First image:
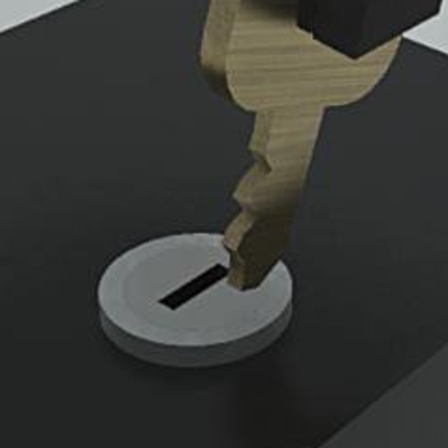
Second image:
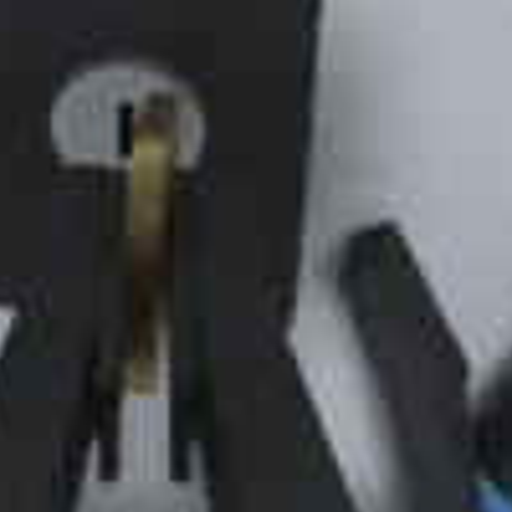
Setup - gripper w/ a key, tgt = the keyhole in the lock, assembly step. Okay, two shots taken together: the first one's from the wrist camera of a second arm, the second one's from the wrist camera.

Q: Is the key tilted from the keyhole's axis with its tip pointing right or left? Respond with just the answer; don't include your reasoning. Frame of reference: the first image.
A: Left
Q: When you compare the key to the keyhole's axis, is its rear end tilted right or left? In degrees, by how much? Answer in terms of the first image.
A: 14° right
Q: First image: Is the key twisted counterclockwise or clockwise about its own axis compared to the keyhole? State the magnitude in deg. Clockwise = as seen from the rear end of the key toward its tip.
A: 0°
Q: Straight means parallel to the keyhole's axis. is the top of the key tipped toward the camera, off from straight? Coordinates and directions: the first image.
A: no
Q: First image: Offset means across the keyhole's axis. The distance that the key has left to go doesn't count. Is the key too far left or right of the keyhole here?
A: right
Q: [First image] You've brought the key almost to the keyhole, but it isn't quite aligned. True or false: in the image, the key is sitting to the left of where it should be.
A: False
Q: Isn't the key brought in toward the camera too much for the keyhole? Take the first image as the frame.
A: Yes
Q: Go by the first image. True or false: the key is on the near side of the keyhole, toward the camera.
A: True
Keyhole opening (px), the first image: (196, 286)
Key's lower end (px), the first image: (242, 285)
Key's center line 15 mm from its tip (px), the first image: (281, 138)
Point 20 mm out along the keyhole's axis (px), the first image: (192, 107)
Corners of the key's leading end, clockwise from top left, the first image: (226, 283), (243, 280), (257, 288), (241, 291)
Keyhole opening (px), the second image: (126, 131)
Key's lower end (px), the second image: (173, 147)
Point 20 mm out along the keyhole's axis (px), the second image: (102, 235)
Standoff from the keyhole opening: 0.003 m
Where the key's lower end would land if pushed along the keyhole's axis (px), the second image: (175, 133)
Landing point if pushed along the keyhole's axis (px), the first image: (242, 309)
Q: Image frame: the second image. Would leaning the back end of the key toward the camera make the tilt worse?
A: Yes
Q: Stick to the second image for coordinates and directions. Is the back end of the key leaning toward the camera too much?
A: Yes
